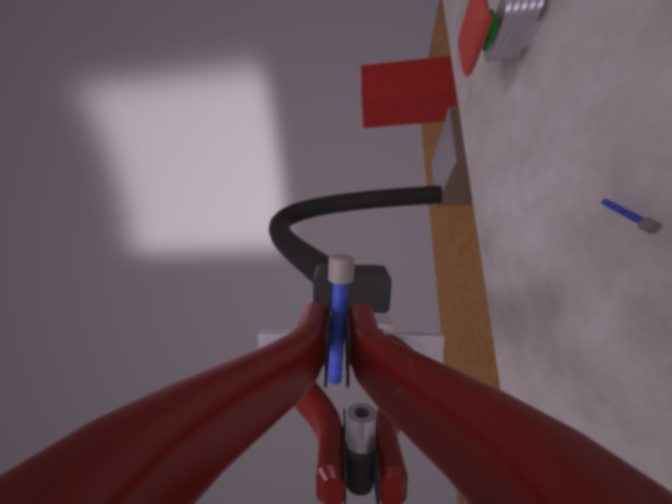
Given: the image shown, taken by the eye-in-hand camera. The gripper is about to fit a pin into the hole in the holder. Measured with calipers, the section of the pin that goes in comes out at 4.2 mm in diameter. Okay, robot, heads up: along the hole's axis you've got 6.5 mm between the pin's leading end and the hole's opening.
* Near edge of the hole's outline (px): (362, 418)
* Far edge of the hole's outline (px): (361, 407)

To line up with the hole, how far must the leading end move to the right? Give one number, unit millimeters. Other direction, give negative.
8

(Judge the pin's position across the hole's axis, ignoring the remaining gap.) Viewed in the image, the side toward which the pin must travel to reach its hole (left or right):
Right
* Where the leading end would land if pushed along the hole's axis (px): (334, 400)

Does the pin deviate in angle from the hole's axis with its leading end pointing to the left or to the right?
Left

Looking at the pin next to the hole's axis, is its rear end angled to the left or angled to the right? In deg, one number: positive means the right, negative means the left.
2
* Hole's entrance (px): (361, 412)

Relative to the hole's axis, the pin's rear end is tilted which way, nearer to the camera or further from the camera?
Nearer

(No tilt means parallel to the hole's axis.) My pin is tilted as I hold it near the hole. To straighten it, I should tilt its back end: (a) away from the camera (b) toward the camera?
a

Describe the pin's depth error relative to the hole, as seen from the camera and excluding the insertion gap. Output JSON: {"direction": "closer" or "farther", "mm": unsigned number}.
{"direction": "farther", "mm": 5}
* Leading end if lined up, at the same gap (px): (362, 392)
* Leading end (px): (335, 381)
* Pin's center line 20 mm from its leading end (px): (338, 323)
